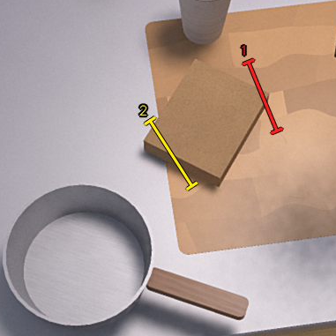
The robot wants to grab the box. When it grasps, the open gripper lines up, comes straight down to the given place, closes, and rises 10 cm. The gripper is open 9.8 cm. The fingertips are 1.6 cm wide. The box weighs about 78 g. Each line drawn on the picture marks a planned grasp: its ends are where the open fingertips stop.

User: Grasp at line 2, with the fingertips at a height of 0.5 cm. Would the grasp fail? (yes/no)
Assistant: yes
